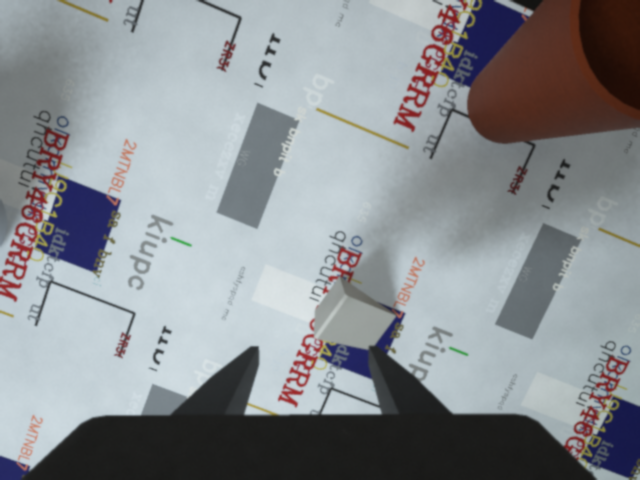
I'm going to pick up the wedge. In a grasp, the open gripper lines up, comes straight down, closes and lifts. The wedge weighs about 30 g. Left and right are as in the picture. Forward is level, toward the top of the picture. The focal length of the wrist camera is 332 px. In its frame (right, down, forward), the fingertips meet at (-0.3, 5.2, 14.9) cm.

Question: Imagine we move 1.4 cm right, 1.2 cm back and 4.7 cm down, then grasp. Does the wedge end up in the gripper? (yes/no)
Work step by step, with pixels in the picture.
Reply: Open fingertips: (296, 338) and (379, 338)
Their height above the table: 2.8 cm
Way in: clear.
The fingers overlap it by 1.3 cm from their tips.
They meet a corner or a slope.
That's too steep for friction to hold.
Answer: no

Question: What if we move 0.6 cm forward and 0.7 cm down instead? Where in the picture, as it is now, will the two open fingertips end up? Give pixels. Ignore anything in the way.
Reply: (261, 336) and (366, 336)

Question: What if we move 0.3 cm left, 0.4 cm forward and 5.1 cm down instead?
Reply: (268, 309) and (350, 309)

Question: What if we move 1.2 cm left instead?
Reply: (231, 355) and (340, 354)

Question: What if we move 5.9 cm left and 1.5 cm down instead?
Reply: (144, 341) and (244, 341)

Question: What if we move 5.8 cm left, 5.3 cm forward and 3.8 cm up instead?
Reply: (53, 249) and (208, 249)

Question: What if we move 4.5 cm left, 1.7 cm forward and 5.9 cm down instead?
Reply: (201, 286) and (281, 285)

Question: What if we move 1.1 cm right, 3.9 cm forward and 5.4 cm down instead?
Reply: (291, 251) and (373, 251)
